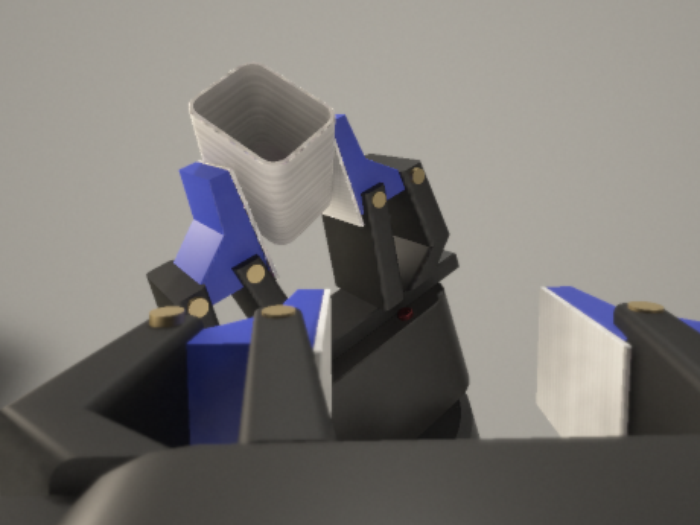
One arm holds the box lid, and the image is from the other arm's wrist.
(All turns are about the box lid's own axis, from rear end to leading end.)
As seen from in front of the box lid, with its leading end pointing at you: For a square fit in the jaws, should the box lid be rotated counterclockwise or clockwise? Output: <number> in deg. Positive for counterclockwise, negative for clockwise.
-13

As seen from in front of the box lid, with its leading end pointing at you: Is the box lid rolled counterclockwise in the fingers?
yes

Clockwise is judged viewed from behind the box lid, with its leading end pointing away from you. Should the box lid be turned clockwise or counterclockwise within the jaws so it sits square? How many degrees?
counterclockwise, 13 degrees

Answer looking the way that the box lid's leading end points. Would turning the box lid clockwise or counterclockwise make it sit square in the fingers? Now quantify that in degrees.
counterclockwise, 13 degrees
